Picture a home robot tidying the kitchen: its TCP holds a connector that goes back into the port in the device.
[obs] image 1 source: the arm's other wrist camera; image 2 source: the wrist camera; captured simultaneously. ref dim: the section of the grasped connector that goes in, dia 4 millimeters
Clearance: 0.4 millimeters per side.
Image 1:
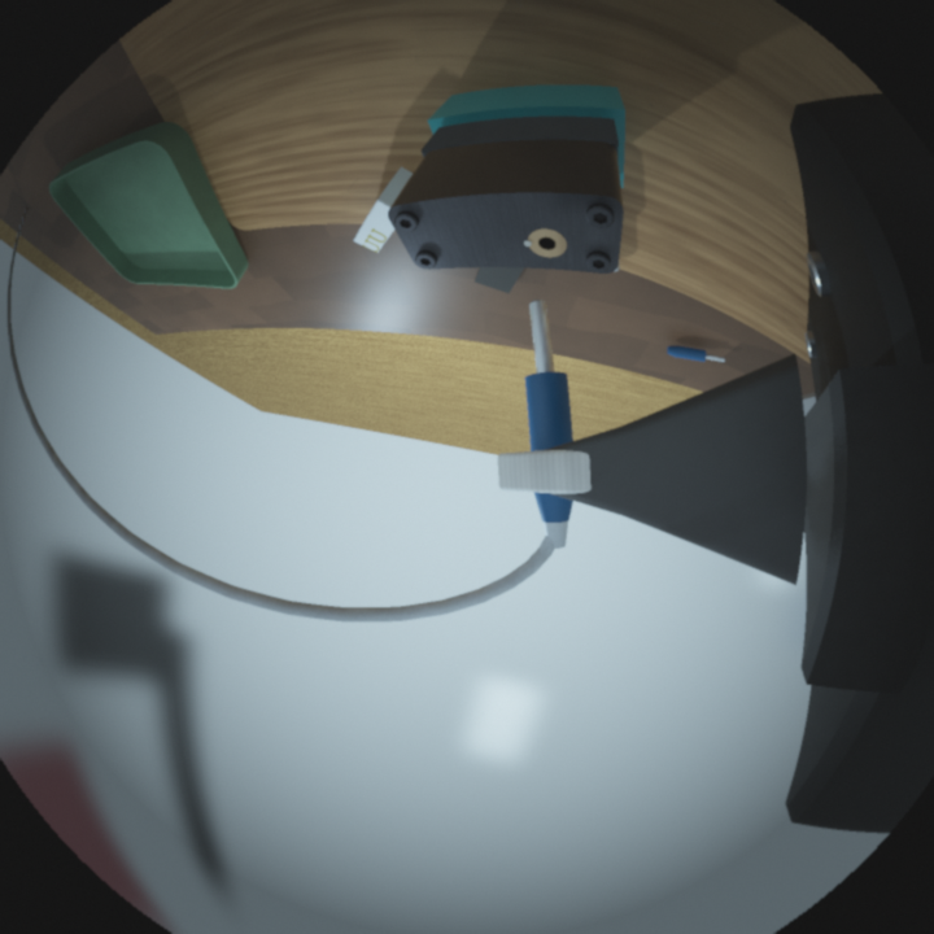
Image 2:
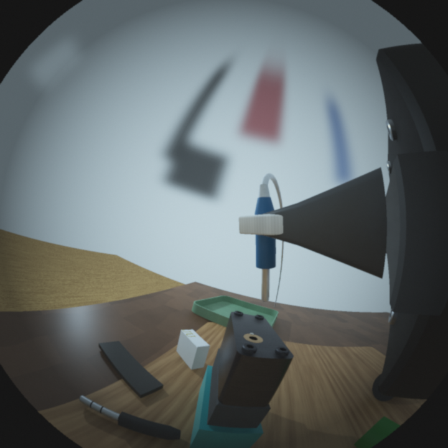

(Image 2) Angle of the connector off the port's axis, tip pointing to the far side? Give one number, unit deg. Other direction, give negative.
+17
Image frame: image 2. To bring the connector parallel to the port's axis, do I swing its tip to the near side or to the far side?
Near side
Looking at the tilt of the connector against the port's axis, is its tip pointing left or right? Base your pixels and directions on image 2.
Right
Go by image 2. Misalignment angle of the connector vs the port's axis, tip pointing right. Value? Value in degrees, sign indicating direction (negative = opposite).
+12
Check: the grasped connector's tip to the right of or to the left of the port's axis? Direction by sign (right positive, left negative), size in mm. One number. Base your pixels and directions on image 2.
0
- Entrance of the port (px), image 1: (547, 243)
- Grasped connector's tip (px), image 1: (537, 302)
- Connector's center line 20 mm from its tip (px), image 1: (546, 385)
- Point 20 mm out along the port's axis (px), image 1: (538, 296)
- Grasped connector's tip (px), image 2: (265, 300)
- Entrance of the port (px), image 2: (253, 338)
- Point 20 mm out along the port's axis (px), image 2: (264, 303)
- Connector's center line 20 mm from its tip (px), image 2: (265, 262)
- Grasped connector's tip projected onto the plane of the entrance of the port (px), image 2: (253, 338)
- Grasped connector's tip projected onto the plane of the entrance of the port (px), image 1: (547, 243)
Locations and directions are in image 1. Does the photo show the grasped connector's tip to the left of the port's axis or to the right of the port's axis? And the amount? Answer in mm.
0 mm
